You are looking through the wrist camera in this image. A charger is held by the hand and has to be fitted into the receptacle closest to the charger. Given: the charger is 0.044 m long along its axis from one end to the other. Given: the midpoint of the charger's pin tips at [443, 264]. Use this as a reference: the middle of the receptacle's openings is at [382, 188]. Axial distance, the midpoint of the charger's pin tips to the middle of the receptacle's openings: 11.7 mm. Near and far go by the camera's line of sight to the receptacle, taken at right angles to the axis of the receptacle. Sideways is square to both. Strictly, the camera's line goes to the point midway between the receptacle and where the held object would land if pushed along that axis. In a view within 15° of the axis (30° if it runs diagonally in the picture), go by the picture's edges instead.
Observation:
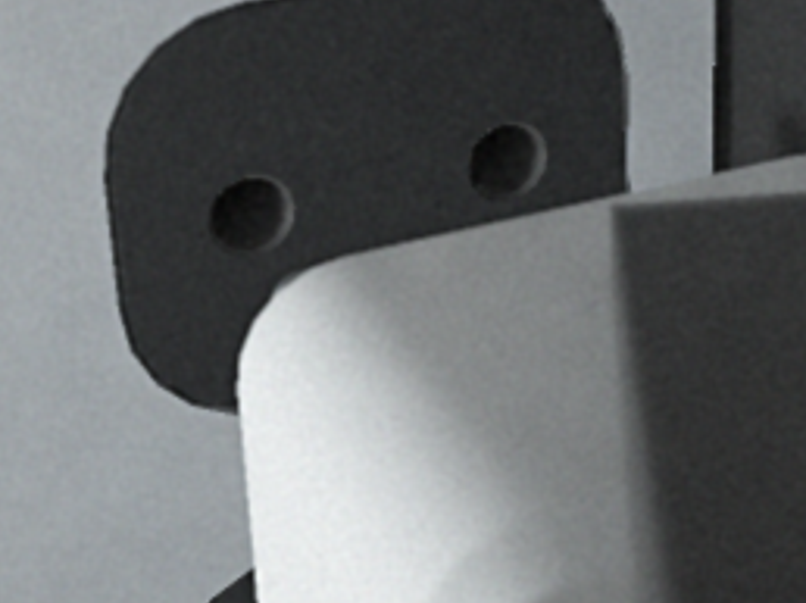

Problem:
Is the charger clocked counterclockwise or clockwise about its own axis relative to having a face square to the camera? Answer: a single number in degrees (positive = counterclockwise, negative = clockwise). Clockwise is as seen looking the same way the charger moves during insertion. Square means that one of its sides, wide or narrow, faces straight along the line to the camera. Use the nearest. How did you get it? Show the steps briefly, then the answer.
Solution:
Across its tip, its midline runs from [270, 304] to [607, 227]
Square to the camera, that would run from [308, 388] to [577, 142]
So it's rolled about 34° clockwise
=> -34
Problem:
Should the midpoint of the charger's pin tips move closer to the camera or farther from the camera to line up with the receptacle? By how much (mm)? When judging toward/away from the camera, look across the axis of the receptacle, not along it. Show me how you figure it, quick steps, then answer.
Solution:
Tip at [443, 264], receptacle at [382, 188]
Gap along the axis ≈ 11.7 mm
Pushed straight in, it lands at [379, 192]
Its miss has a component of 0.7 px farther from the camera
Scale that way ≈ 12.33 px/mm
Offset = 0.7 / 12.33 = 0.1 mm
=> Closer, 0.1 mm
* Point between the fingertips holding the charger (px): [706, 547]
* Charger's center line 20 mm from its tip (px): [587, 425]
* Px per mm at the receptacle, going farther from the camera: 12.3
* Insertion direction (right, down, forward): [-0.33, -0.29, 0.90]
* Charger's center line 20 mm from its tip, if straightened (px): [587, 425]
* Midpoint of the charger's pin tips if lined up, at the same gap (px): [447, 260]
